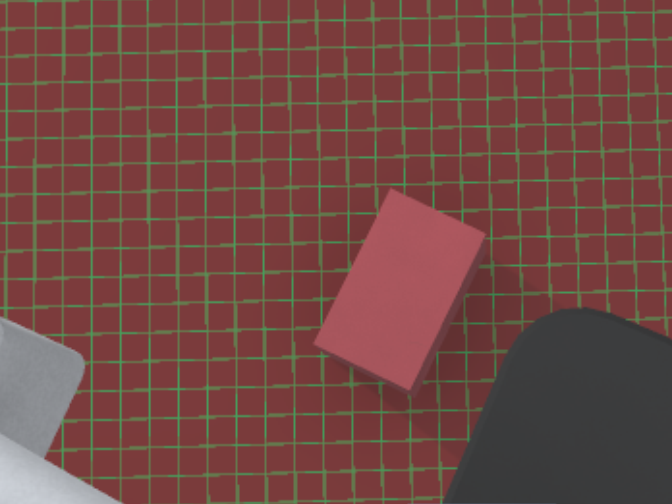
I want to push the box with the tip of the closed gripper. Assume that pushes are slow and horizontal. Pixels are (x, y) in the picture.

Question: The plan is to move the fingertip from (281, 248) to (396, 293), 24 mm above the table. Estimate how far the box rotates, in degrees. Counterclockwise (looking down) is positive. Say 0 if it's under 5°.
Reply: 0
